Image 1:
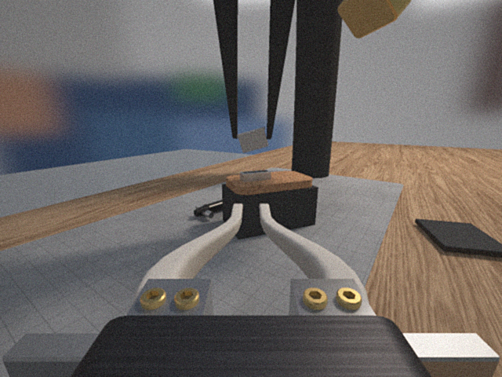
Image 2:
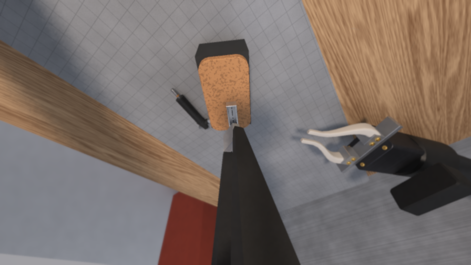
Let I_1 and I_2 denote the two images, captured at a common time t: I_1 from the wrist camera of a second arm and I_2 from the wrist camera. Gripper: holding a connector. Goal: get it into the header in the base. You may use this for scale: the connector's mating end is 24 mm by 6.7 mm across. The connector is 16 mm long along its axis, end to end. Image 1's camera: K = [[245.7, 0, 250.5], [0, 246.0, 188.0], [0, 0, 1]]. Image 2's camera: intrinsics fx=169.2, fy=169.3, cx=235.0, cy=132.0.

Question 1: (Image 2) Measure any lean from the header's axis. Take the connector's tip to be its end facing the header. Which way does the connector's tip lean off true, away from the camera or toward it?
Toward
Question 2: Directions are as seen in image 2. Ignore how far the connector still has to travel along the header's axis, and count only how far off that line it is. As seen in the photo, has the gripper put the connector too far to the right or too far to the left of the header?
It has put it too far to the left.
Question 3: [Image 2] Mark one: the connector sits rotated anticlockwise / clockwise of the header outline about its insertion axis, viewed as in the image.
clockwise
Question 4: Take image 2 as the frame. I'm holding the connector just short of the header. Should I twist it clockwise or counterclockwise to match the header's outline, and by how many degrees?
Counterclockwise, 27 degrees.
